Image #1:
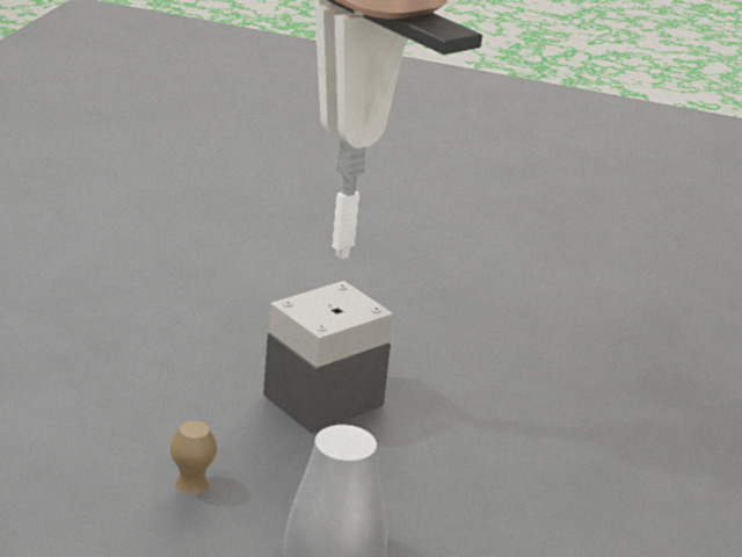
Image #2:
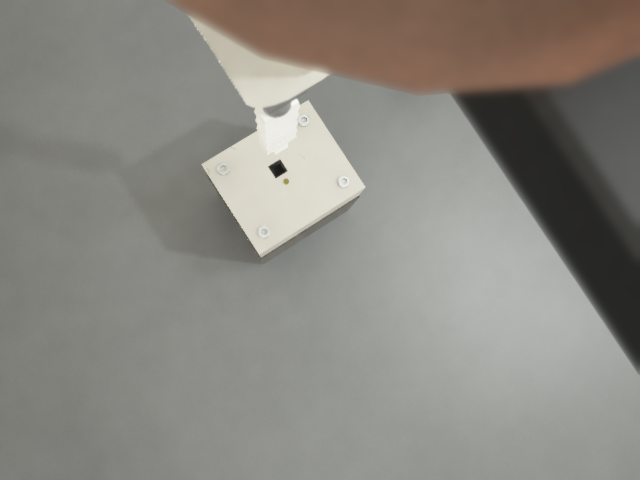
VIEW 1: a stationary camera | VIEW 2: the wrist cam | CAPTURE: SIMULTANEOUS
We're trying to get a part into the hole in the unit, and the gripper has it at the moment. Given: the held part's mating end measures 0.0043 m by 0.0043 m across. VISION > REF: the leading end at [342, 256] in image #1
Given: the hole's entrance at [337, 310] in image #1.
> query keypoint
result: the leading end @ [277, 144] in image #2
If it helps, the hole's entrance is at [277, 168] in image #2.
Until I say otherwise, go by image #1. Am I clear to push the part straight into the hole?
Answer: Yes. It's lined up and straight, so slide it straight in.
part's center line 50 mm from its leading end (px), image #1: [351, 154]
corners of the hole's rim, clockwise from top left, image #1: [330, 310], [338, 307], [344, 311], [336, 314]
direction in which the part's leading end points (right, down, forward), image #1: [-0.09, 0.88, 0.47]
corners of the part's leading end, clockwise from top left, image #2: [267, 142], [279, 134], [287, 147], [275, 154]
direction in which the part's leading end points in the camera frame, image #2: [-0.08, 0.10, 0.99]
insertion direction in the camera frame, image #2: [-0.08, 0.10, 0.99]
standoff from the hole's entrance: 28.5 mm
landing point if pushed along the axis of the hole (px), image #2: [277, 168]
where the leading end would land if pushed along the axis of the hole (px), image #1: [337, 310]
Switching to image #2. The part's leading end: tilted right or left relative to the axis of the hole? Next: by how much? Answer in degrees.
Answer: 0 degrees
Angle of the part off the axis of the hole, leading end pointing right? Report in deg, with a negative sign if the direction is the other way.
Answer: 0
